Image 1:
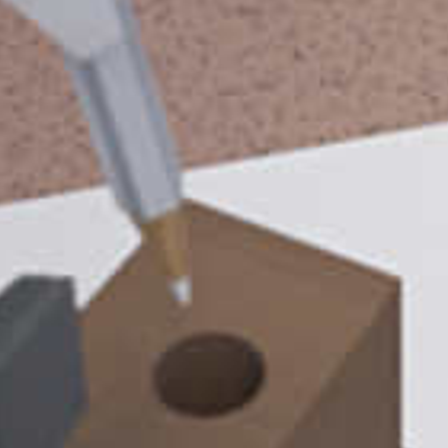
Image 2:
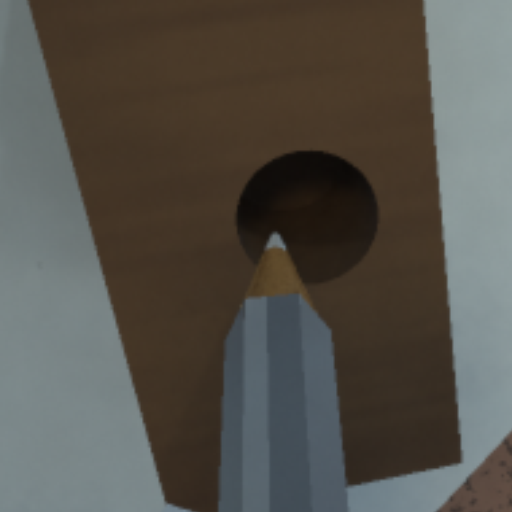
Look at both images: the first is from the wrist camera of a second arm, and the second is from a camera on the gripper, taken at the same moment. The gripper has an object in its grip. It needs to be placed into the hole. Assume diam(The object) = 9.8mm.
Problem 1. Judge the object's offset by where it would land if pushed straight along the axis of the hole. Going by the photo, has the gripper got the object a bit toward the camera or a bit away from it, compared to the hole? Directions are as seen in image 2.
A bit toward the camera, 3.7 mm.

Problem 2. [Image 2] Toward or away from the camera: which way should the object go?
Away from the camera

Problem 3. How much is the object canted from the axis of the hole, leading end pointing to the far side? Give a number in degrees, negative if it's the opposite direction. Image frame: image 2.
-1.2

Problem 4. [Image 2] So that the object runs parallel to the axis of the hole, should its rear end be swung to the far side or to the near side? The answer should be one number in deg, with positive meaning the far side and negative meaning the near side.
-1.2

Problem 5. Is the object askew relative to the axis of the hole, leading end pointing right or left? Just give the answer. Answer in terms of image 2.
Right
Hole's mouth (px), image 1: (209, 374)
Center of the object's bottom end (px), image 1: (185, 301)
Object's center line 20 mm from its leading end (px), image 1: (151, 196)
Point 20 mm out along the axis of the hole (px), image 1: (194, 277)
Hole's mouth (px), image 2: (308, 219)
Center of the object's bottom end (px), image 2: (275, 237)
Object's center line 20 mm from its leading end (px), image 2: (278, 335)
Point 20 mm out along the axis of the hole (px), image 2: (337, 296)
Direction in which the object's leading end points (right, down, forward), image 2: [-0.15, -0.60, 0.78]
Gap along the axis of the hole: 10.2 mm
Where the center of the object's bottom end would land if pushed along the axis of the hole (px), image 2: (264, 201)
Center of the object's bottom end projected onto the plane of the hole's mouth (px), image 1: (193, 349)

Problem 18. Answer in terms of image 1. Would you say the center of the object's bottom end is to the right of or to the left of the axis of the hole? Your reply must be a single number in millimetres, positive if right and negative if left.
-1.7
